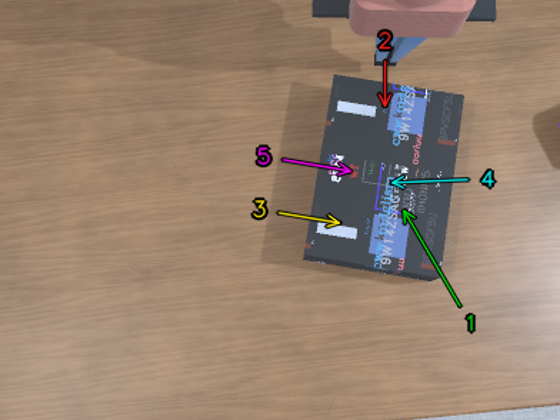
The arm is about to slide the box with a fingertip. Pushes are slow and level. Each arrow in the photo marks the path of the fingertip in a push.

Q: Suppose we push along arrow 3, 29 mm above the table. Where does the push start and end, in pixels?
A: From [278, 212] to [339, 222]

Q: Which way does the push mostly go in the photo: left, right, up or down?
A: right

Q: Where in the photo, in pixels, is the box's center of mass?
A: [382, 178]

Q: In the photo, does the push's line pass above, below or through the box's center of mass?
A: Below it

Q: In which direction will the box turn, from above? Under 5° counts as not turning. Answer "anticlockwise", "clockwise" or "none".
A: anticlockwise
